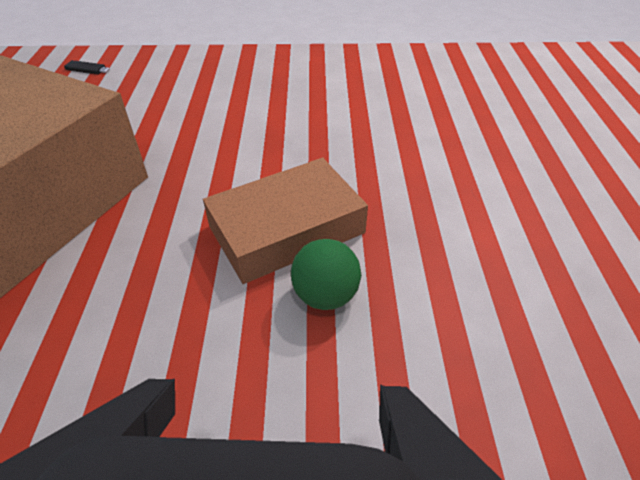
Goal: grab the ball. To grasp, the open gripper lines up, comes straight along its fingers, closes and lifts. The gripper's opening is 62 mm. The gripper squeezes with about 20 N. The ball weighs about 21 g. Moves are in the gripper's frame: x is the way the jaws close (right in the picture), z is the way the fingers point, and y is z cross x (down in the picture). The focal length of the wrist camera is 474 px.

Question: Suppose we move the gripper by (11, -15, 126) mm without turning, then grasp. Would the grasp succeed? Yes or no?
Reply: Yes

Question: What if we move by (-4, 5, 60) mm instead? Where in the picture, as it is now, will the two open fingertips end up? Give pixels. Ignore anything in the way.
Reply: (212, 347) and (356, 351)
